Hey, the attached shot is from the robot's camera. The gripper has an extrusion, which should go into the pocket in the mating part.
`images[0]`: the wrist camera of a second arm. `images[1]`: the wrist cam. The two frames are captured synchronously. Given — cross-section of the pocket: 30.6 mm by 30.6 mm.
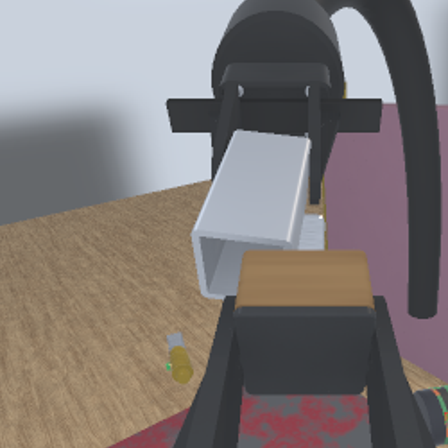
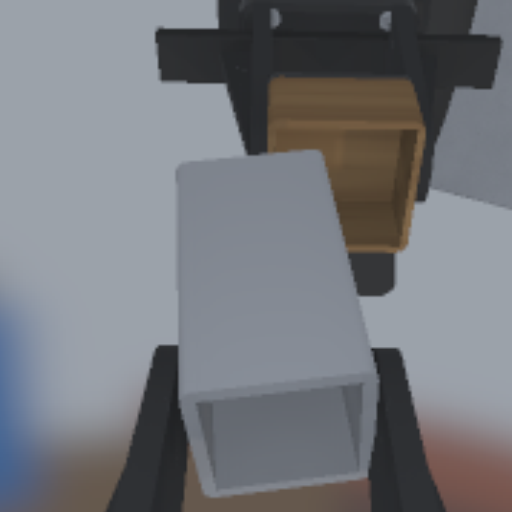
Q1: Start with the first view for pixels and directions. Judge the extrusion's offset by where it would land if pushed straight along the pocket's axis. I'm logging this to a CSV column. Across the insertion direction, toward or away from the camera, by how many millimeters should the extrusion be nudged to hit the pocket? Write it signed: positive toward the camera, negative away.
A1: 2.6
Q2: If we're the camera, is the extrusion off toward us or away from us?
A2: away from us
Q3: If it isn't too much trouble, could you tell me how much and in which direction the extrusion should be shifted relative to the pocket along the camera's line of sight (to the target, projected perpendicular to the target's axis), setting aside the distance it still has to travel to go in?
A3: 2.6 mm toward the camera
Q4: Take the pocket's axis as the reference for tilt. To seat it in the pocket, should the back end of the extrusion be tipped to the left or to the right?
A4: left
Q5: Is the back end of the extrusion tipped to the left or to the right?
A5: right
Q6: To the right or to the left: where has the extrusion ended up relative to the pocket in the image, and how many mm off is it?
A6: To the left, 19.3 mm
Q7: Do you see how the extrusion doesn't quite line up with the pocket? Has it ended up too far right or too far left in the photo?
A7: It's ended up too far left.
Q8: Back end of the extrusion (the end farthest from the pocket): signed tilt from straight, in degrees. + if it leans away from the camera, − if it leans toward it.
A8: -4°
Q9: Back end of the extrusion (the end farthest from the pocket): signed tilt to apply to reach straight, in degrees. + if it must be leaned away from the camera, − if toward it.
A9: 4°
